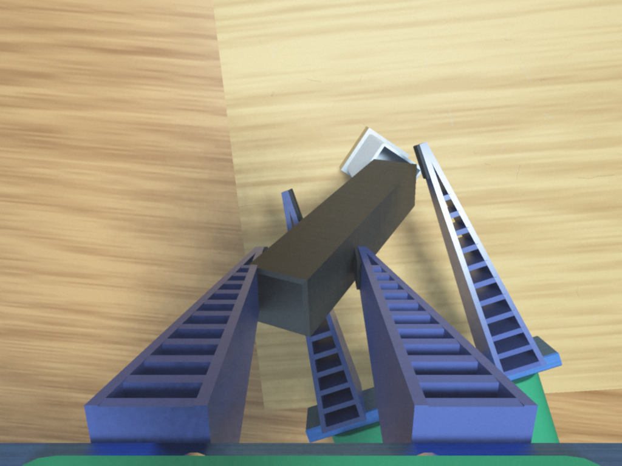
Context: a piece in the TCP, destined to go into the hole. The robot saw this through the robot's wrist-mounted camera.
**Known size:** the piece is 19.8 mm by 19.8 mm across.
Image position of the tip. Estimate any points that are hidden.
(395, 181)
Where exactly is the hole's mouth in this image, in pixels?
(389, 176)
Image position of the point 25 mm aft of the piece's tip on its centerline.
(375, 202)
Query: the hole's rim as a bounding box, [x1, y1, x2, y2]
[358, 145, 420, 206]
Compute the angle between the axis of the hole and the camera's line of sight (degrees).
15
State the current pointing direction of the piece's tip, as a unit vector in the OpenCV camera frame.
[0.46, -0.42, 0.78]
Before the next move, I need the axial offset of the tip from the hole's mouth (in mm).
8.8
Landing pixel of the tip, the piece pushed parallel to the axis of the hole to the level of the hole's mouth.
(391, 177)
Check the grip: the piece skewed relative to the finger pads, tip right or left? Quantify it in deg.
27° right
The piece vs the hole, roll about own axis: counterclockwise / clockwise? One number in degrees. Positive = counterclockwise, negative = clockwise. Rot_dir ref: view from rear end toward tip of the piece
33
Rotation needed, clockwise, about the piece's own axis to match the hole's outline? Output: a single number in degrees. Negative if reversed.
33
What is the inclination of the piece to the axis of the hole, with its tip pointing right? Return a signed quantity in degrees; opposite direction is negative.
30
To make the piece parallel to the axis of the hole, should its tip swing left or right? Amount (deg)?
30° left
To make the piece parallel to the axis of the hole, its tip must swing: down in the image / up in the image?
down
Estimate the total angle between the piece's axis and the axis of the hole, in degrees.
32
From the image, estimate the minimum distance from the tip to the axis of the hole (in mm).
1.1
